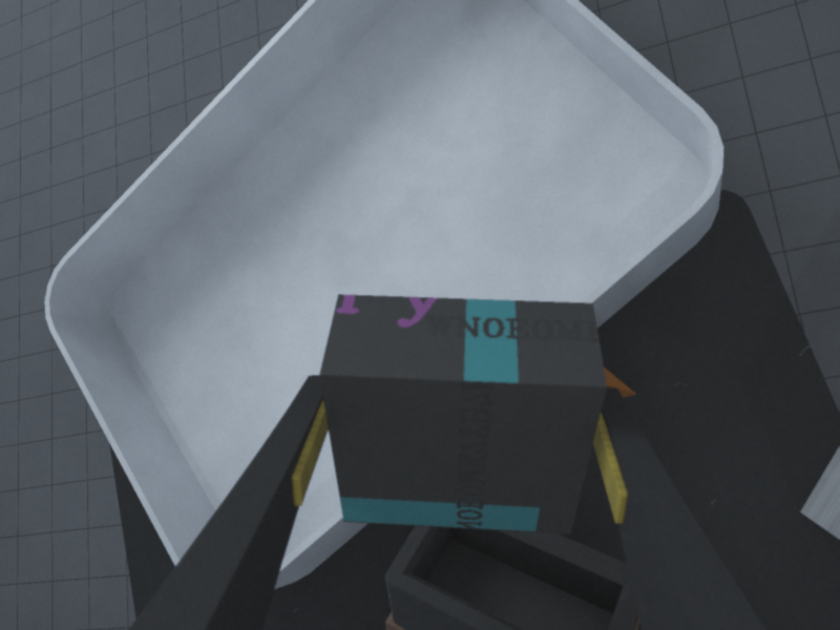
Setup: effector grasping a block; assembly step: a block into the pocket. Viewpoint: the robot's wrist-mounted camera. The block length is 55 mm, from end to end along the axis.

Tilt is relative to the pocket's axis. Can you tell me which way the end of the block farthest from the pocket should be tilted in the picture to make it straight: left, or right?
Left
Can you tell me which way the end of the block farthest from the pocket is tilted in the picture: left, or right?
Right
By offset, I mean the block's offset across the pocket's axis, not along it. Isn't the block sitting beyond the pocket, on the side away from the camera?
Yes
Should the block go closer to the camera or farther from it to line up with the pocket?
Closer
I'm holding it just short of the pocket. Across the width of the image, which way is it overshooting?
To the left.
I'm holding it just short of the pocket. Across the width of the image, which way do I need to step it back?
To the right.
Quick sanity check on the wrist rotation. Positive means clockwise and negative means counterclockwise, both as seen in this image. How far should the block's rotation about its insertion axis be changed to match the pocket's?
24.8°
